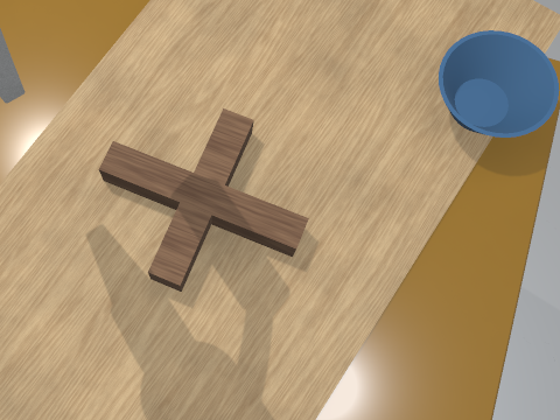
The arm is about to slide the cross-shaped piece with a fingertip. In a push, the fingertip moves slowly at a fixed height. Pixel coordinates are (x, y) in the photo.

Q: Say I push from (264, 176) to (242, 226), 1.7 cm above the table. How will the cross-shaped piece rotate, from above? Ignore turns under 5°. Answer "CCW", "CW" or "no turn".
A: CW
